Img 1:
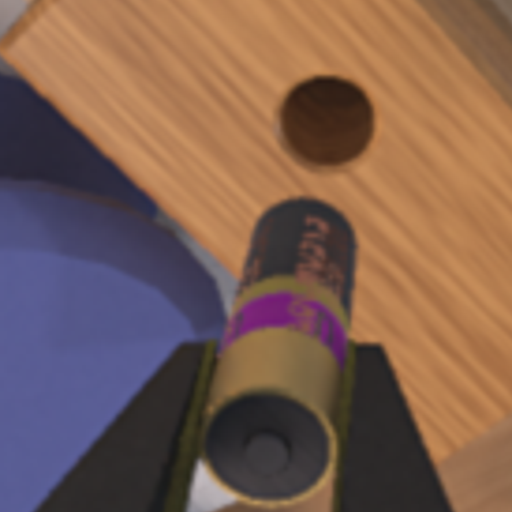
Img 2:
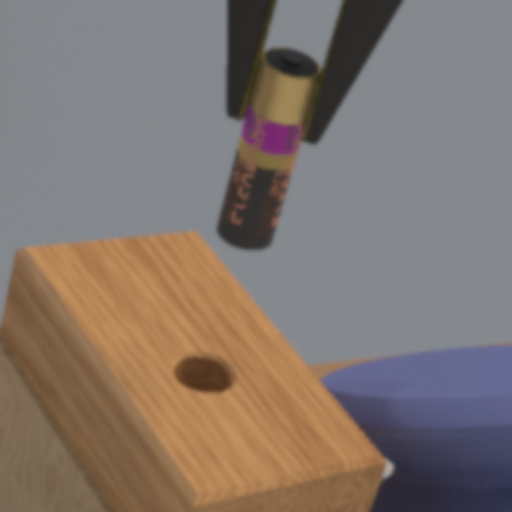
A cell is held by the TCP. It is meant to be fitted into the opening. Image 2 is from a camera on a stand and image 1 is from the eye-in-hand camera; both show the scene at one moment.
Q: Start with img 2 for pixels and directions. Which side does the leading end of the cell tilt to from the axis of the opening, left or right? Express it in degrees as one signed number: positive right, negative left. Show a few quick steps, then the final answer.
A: Leading end at (244, 234)
50 mm back along its center line: (291, 61)
If it were straight, that would be at (294, 58)
The difference has a component of 1.3 px left
At about 4.35 px/mm, that's 1.3 / 4.35 = 0.3 mm
Its rear end leans asin(0.3 / 50) = 0° that way
=> 0
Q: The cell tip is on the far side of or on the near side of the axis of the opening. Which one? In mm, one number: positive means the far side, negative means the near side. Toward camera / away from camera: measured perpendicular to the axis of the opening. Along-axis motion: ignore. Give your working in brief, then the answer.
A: Img 2: leading end at (244, 234), opening at (204, 371)
Img 1: leading end at (304, 245), opening at (327, 123)
Let g be the gap along the axis, d the offset away from img 2's camera, and s the offset to the right in img 2
s ≈ 0.4 mm
In img 2 it looks 35.3 mm out along the axis: 0.81 g + 0.59 d = 35.3
In img 1 it looks 16.2 mm out along the axis: 0.37 g + 0.9 d + 0.23 s = 16.2
Solving: g = 43.6 mm, d = 0.0 mm
=> 0.0
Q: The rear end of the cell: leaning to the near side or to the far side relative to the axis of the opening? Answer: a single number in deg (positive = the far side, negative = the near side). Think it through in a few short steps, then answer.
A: If it were straight, the cell would be seen about 59° from end-on
It's seen about 56° from end-on
Its rear end leans 59 - 56 = 3° to the near side, so its leading end points to the far side
=> -3
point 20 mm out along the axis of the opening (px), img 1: (319, 174)
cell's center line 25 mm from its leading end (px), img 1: (288, 333)
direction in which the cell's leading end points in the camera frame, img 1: [0.01, -0.47, 0.88]
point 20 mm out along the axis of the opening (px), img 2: (221, 310)
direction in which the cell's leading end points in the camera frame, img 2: [-0.30, 0.80, 0.52]
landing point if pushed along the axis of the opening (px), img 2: (205, 372)
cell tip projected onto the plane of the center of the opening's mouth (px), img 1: (325, 122)
